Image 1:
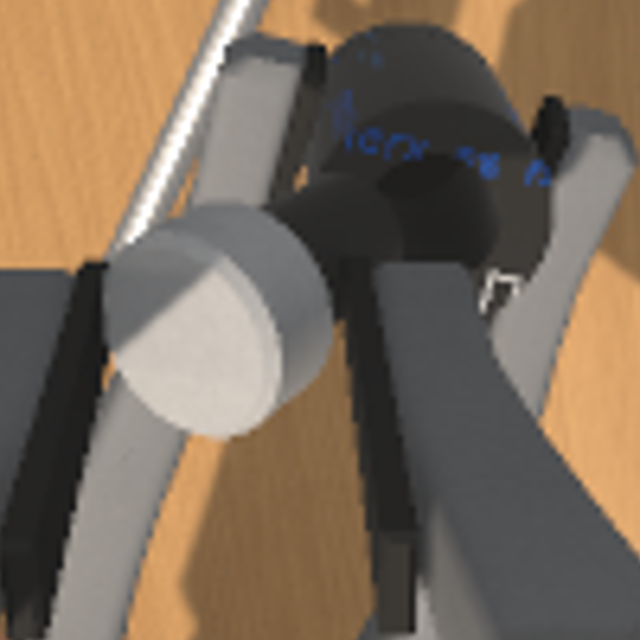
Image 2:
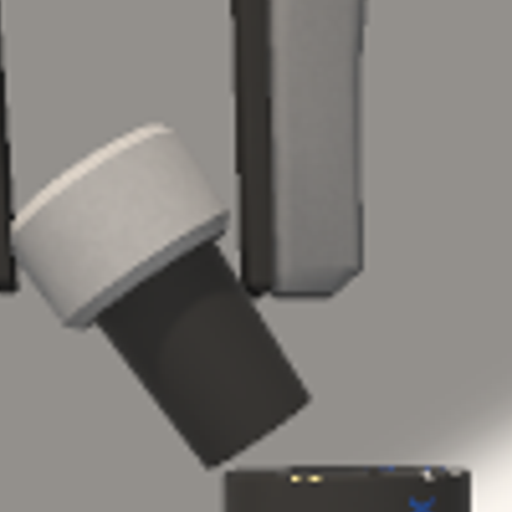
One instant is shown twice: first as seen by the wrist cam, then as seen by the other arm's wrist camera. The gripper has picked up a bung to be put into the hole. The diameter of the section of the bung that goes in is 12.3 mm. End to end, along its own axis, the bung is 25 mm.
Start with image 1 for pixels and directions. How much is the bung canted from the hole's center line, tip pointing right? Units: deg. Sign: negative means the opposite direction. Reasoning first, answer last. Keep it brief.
Tip at (346, 234)
20 mm back along its center line: (217, 317)
If it were straight, that would be at (360, 330)
The difference has a component of 138.5 px left
At about 12.8 px/mm, that's 138.5 / 12.8 = 10.8 mm
Its back end leans asin(10.8 / 20) = 33° that way, so its tip points right
Final answer: 33
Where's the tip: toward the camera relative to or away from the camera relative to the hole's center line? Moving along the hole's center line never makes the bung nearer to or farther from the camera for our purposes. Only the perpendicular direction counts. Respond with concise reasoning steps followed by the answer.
Image 1: tip at (346, 234), hole at (431, 222)
Image 2: tip at (259, 434), hole at (347, 470)
Let g be the gap along the axis, d the offset away from image 1's camera, and s the offset to the right in image 1
s ≈ -7.7 mm
In image 1 it looks -1.2 mm out along the axis: 0.38 g + 0.92 d + 0.07 s = -1.2
In image 2 it looks 3.3 mm out along the axis: 1.0 g - 0.03 d + 0.01 s = 3.3
Solving: g = 3.3 mm, d = -2.1 mm
Final answer: Toward
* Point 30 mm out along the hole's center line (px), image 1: (475, 372)
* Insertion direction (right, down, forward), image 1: [-0.02, -0.46, 0.89]
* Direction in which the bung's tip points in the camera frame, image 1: [0.53, -0.40, 0.74]
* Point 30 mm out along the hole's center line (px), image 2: (342, 119)
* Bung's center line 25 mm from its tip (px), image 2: (86, 180)
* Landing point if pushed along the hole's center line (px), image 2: (260, 471)
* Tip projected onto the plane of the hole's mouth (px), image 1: (344, 220)
